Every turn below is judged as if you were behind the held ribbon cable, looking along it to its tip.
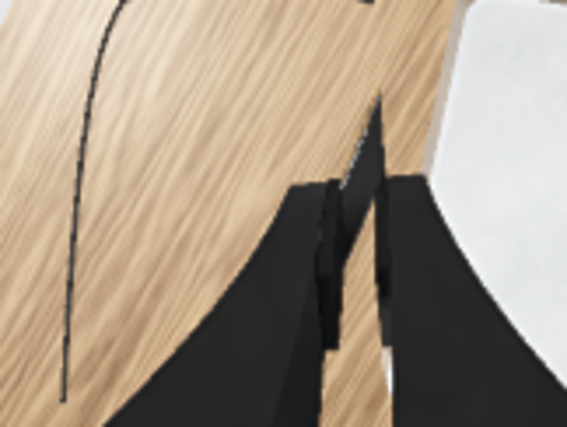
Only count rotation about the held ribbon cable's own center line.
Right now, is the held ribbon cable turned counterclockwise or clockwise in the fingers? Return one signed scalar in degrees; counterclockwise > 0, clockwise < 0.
-27

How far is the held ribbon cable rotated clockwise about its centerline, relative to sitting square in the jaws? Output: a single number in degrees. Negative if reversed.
+27
